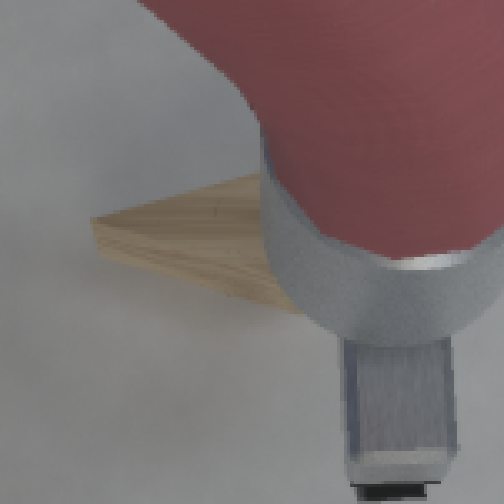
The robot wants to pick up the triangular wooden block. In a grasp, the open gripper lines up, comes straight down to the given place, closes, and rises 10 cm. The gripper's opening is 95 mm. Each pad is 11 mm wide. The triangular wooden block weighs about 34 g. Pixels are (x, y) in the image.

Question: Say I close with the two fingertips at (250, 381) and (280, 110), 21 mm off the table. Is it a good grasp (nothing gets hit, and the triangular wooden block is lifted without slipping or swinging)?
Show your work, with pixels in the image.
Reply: Way in: clear.
The fingers overlap it by 17 mm from their tips.
Width at the pads: 37 mm
Once gripped, the pads press on it about 15° from head-on.
Weight: about 34 g
Center of mass: (234, 238), 11 mm horizontally from the middle of where it's gripped
The pads can hold that.
Answer: Yes.
